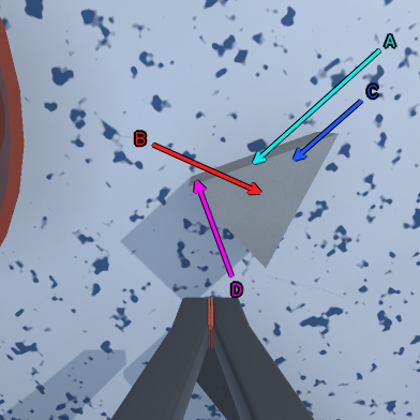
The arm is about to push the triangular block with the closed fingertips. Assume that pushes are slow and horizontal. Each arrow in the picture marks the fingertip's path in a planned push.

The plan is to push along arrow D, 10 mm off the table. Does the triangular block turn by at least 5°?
Yes.
